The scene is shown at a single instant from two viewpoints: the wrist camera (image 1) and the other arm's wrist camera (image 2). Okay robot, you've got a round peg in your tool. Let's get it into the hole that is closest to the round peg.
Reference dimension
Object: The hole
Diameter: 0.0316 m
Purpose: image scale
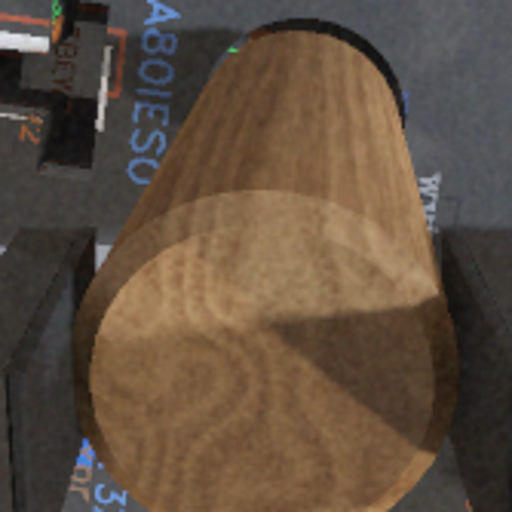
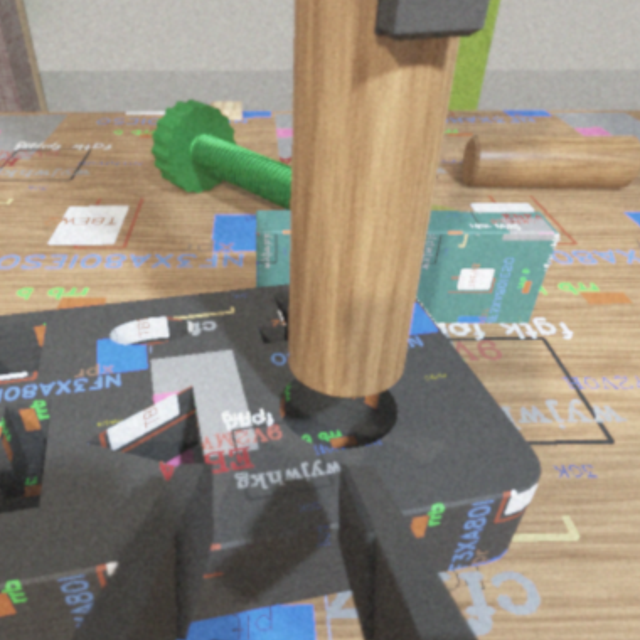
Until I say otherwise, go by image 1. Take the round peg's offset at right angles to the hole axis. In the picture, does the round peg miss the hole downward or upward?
It misses upward in the picture.
